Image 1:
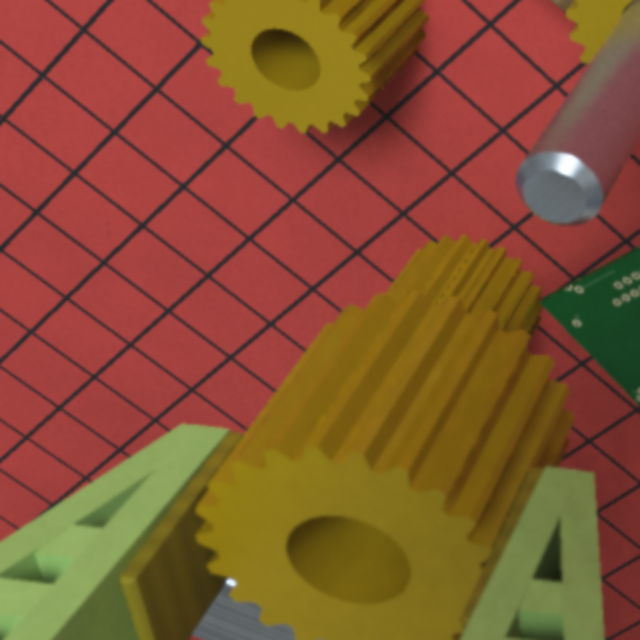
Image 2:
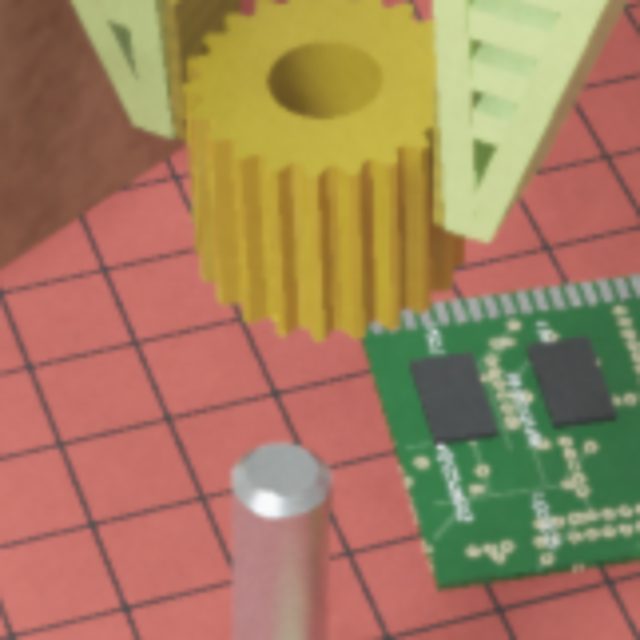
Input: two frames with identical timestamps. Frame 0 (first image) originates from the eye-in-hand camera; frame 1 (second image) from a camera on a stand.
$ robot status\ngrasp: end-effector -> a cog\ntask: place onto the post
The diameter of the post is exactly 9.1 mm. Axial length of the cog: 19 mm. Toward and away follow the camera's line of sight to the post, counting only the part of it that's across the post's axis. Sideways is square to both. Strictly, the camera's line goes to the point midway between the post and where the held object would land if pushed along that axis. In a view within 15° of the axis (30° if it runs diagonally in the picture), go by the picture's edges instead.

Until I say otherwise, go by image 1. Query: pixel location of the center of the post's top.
[554, 196]
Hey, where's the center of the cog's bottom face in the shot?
[443, 397]
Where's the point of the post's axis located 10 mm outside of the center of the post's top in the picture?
[518, 255]
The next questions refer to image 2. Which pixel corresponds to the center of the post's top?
[281, 469]
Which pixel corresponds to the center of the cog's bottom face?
[331, 244]
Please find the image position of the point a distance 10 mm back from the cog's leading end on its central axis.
[327, 158]
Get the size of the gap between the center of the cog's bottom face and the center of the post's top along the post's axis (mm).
24.4 mm
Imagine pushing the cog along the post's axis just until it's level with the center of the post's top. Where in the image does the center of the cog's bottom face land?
[326, 438]
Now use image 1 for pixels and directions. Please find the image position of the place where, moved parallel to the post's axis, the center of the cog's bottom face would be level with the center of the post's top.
[540, 236]
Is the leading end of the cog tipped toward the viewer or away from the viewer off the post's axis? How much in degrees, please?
Away, 2.4 degrees
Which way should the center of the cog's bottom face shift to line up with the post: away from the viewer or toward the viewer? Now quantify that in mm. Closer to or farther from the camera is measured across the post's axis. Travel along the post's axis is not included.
Toward, 5.5 mm
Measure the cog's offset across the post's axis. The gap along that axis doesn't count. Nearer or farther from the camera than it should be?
farther
